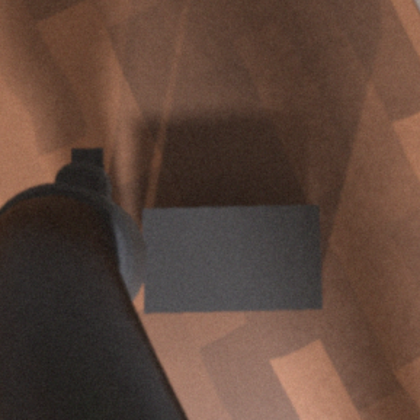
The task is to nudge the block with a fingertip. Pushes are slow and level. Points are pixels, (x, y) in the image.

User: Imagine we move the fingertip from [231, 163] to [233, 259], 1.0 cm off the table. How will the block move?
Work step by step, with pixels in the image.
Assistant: In the image, it goes mostly down.
The center of mass is at [232, 259].
The push's line passes through the center of mass.
Pushing down, through the center of mass, slides it with almost no turn.
Answer: It slides along with almost no turn.
